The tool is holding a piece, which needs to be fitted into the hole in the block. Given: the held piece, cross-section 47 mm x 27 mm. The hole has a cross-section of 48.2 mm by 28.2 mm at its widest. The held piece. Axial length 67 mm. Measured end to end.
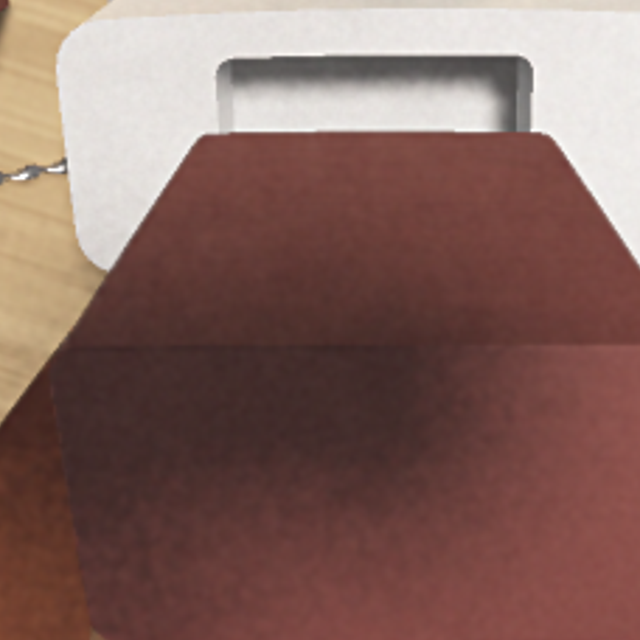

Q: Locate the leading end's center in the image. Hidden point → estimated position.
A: [375, 230]
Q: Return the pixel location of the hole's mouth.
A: [375, 143]
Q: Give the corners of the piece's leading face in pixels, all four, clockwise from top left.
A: [192, 133], [558, 132], [547, 325], [203, 326]
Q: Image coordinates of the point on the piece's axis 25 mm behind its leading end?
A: [375, 301]
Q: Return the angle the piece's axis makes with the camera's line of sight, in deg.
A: 18
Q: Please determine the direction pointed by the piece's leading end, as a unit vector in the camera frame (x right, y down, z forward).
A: [0.00, -0.44, 0.90]
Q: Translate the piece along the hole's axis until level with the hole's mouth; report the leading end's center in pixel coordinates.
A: [375, 162]
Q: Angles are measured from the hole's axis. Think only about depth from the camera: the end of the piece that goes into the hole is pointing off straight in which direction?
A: Away from the camera
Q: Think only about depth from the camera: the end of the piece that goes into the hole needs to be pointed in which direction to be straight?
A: Toward the camera
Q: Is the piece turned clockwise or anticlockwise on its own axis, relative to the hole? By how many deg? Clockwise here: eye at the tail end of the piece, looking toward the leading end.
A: 1° clockwise
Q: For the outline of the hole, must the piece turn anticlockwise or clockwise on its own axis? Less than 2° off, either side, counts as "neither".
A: neither
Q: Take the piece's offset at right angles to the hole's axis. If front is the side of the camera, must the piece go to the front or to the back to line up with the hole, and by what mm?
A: To the front, 3.1 mm.
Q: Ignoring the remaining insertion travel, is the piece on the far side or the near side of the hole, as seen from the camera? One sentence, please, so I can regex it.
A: It is on the far side.
